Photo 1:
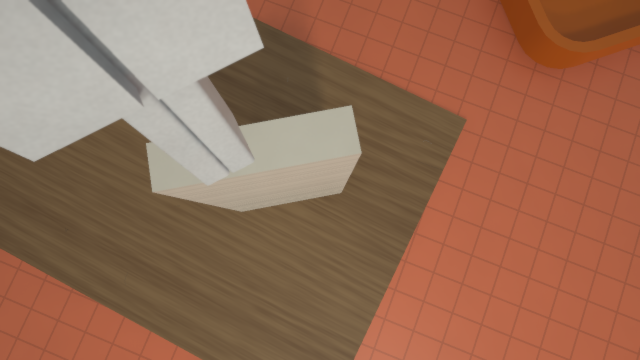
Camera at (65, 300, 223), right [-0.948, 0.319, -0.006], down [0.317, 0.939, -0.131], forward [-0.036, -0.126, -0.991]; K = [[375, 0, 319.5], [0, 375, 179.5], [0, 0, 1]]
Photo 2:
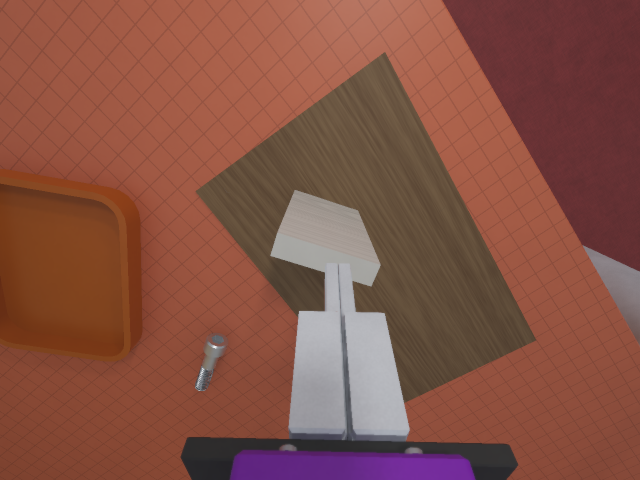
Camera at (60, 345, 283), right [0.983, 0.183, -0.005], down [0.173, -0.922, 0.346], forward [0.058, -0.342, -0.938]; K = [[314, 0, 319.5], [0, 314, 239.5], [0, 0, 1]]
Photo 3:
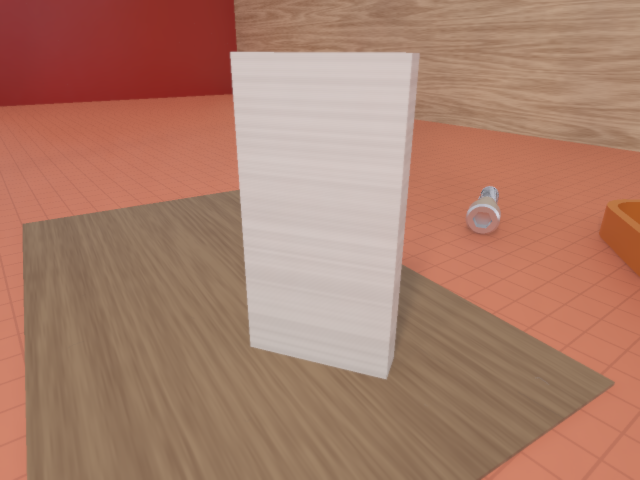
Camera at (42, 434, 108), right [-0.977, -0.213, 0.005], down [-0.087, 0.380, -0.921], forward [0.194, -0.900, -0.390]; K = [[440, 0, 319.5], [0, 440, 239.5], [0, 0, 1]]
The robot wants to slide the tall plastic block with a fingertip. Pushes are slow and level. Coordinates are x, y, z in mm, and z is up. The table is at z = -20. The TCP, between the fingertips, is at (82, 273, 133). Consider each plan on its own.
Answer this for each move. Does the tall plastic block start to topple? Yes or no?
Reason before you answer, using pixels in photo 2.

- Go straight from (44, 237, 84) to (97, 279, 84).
Center of mass: (324, 227)
Path: (271, 278) to (357, 237)
The push is 104 mm up, and the edge of the base is 9 mm past the center of mass.
Tipping takes table friction over about 0.1, and most tables have more.
Answer: Yes

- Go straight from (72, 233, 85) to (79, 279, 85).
Center of mass: (324, 227)
Path: (309, 291) to (331, 232)
The push is 105 mm up, and the edge of the base is 8 mm past the center of mass.
Tipping takes table friction over about 0.1, and most tables have more.
Answer: Yes

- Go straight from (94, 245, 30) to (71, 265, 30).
Center of mass: (324, 227)
Path: (338, 251) to (316, 225)
The push is 50 mm up, and the edge of the base is 9 mm past the center of mass.
Tipping takes table friction over about 0.2, and most tables have more.
Answer: Yes
